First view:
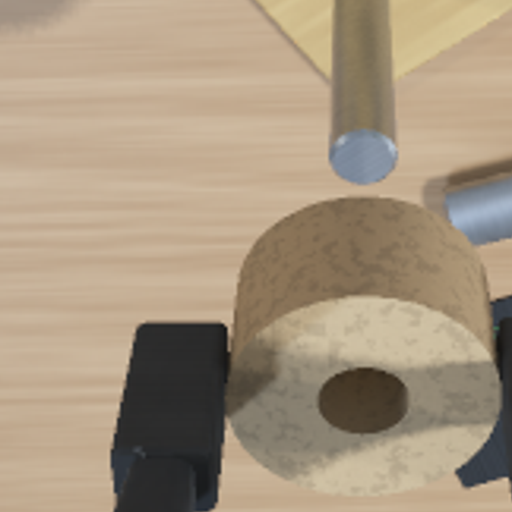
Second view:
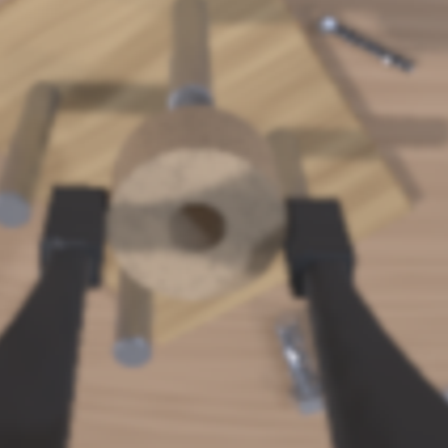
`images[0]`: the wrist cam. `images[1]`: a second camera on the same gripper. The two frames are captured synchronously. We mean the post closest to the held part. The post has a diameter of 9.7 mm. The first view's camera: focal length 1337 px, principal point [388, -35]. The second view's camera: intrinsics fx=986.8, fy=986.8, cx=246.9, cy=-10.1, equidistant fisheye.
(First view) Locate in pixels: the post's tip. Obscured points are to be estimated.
[363, 160]

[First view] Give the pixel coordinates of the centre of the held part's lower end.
[362, 294]

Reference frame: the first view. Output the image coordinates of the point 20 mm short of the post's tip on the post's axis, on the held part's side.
[364, 254]

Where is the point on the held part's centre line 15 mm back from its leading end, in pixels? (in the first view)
[363, 386]

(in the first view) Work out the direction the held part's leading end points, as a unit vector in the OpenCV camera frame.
[-0.02, -0.47, 0.88]

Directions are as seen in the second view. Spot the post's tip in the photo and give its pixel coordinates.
[191, 107]

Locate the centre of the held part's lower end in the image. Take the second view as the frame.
[195, 178]

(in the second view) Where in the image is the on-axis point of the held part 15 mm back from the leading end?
[196, 221]

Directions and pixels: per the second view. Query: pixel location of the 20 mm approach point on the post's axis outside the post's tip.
[193, 151]

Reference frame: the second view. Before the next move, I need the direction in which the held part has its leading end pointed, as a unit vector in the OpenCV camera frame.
[-0.06, -0.31, 0.95]

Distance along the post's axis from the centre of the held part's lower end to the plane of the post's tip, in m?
0.029 m

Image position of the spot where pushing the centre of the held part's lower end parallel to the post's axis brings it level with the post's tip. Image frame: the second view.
[193, 112]

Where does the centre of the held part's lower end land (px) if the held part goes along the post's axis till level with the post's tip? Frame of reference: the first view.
[361, 153]

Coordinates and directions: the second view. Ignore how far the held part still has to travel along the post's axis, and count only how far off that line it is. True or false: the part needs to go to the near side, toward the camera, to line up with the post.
True

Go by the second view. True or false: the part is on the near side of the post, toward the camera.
False
